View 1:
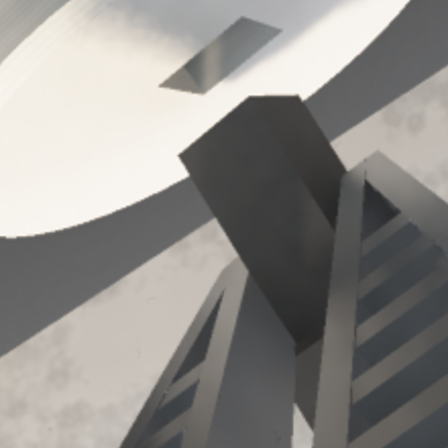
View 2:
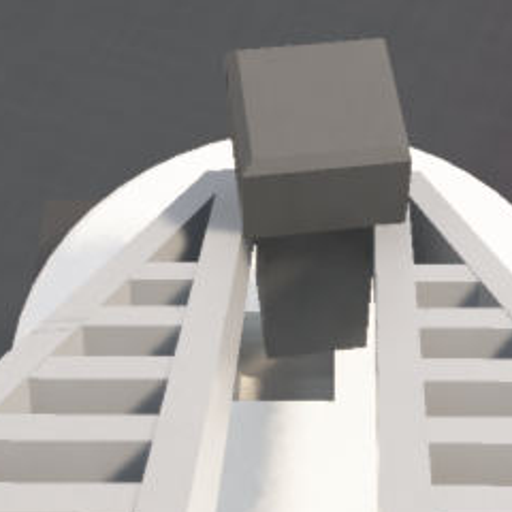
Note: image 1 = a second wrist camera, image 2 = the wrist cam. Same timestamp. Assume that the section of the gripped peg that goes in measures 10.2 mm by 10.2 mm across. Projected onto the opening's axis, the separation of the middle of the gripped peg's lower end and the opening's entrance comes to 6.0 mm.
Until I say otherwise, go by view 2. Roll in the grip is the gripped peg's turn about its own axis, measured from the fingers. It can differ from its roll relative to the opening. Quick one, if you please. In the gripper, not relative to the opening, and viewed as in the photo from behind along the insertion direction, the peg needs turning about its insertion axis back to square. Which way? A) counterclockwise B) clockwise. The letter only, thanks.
B

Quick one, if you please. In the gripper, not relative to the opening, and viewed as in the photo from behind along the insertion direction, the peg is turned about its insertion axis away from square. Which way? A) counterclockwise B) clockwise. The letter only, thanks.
A

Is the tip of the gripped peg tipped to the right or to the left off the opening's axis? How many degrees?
left, 2 degrees

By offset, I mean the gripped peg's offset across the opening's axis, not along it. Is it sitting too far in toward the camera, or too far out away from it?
Too far out away from it

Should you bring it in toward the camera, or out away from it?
In toward the camera

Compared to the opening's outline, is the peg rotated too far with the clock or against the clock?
against

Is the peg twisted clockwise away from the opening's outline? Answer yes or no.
No
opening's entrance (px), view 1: [222, 57]
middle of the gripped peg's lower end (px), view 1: [238, 124]
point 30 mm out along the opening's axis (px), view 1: [390, 303]
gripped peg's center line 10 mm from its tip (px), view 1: [290, 206]
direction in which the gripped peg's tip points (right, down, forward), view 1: [-0.53, -0.83, 0.16]
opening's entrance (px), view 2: [283, 355]
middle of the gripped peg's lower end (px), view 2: [310, 311]
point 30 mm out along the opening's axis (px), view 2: [271, 177]
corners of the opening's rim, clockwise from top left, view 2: [233, 311], [336, 312], [334, 401], [227, 400]
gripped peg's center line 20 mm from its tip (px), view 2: [313, 192]
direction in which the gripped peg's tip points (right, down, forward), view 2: [-0.04, 0.62, 0.79]
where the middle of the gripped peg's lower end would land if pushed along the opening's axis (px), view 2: [311, 342]
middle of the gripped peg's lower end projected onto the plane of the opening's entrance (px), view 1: [206, 77]

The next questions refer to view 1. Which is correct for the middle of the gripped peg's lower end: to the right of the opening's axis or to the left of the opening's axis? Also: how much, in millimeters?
left, 2 mm
